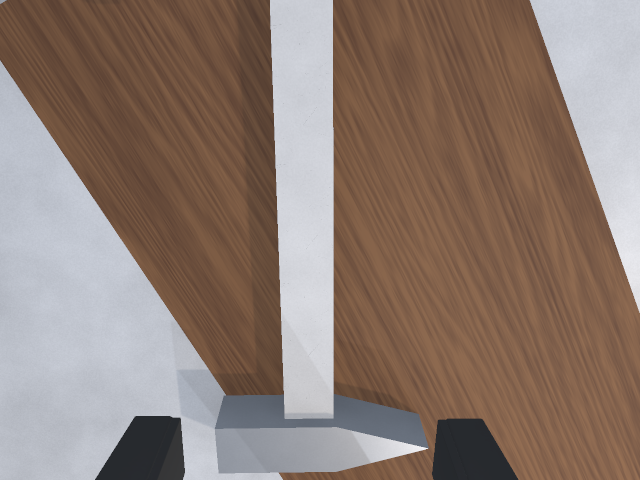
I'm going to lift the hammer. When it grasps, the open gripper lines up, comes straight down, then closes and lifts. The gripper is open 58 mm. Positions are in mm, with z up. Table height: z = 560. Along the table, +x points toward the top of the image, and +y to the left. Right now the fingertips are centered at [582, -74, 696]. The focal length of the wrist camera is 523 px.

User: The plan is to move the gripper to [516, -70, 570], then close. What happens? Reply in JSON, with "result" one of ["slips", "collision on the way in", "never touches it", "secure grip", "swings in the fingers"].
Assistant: {"result": "secure grip"}
